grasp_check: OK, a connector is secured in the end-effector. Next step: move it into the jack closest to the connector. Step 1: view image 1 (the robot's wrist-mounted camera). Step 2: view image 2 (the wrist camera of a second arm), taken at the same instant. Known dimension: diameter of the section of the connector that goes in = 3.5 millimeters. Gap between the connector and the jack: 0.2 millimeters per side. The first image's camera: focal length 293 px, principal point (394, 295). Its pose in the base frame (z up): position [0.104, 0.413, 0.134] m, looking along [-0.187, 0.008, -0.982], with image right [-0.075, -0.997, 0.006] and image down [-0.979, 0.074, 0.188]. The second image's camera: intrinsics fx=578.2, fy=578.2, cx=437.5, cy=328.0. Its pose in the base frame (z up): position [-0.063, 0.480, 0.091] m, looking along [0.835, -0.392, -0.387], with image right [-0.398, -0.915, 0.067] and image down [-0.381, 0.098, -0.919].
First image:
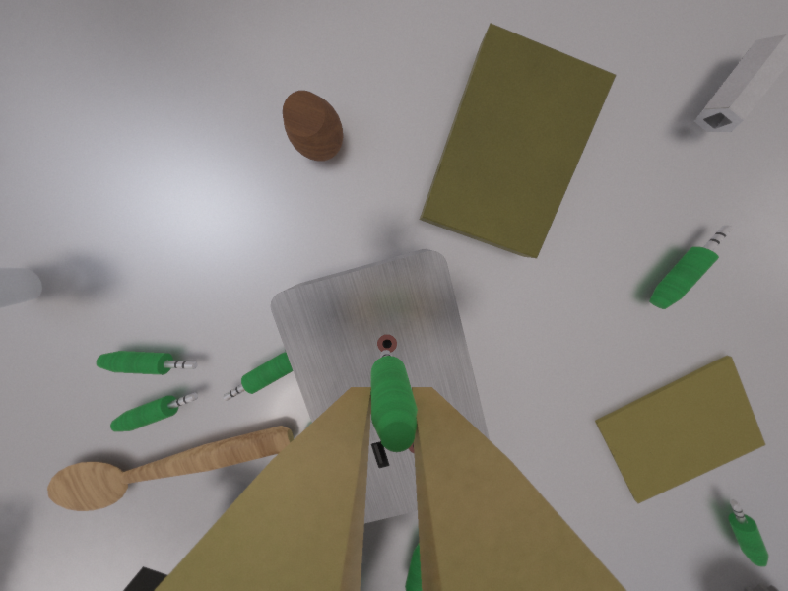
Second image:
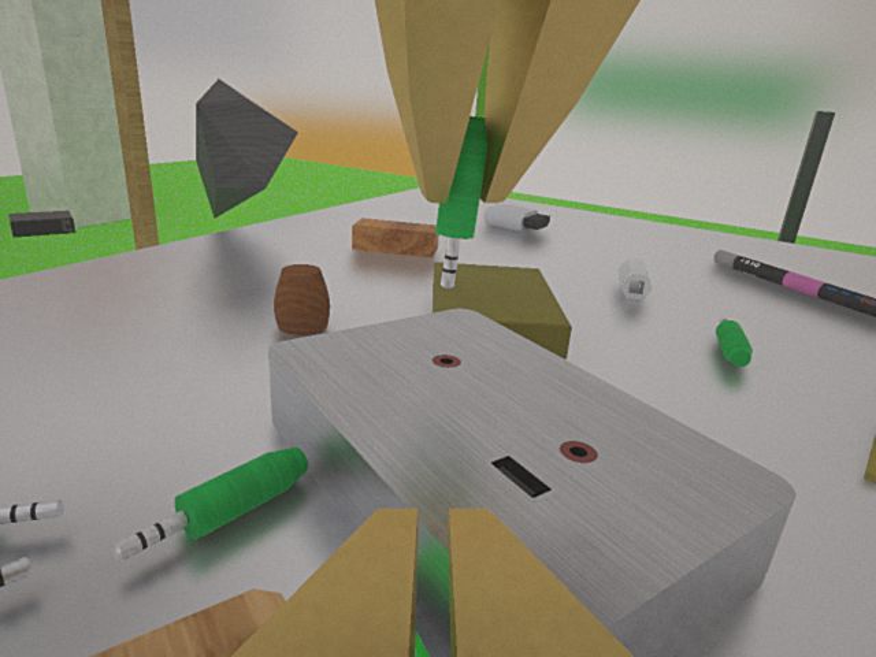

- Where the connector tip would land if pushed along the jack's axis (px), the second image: (441, 355)
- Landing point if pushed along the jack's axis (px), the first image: (386, 335)
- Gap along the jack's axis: 20.0 mm

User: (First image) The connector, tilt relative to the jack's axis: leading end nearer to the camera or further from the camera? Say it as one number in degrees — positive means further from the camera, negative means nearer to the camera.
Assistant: 1

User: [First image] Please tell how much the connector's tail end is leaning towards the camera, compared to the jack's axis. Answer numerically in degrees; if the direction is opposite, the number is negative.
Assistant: 1

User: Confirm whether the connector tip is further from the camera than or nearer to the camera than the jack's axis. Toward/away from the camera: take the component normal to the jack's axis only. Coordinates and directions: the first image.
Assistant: Nearer
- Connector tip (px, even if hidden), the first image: (385, 354)
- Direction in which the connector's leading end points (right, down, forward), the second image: [-0.13, 0.93, 0.35]
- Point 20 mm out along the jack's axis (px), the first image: (386, 364)
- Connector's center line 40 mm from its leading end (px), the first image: (396, 428)
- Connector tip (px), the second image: (447, 287)

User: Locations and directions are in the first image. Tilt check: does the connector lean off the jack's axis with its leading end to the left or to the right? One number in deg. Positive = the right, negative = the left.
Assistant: -4

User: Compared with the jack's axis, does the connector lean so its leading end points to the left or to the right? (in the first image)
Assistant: Left
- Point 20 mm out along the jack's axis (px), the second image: (452, 291)
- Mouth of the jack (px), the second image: (446, 361)
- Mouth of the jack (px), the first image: (387, 343)
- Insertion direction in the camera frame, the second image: [-0.07, 0.92, 0.39]
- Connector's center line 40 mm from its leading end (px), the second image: (469, 127)
